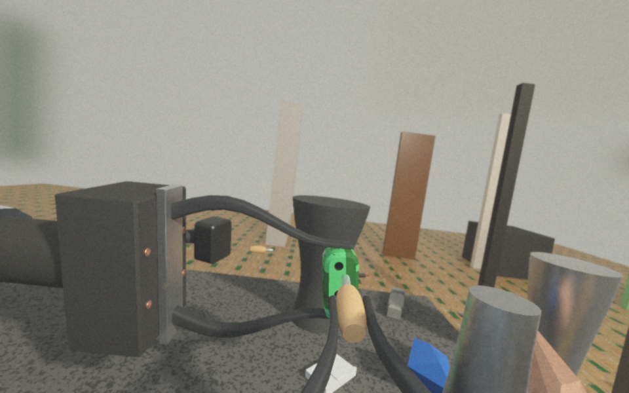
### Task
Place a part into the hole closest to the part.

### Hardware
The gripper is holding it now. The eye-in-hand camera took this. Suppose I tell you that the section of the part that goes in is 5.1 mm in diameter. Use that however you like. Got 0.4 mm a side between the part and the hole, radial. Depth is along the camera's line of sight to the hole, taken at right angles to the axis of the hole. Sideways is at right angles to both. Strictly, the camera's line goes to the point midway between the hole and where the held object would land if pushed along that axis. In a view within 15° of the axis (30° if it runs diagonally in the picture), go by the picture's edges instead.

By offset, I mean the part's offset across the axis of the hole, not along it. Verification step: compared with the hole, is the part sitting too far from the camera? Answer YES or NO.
YES
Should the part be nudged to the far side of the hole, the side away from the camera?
No
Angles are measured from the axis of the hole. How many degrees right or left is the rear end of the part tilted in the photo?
7.3° left.
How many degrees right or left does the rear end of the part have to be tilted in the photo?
7.3° right.
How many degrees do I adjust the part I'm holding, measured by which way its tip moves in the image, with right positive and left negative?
-7.3°
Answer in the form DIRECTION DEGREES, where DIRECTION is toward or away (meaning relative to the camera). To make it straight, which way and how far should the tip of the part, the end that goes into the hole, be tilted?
away 4.3
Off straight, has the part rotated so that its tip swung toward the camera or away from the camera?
Toward the camera
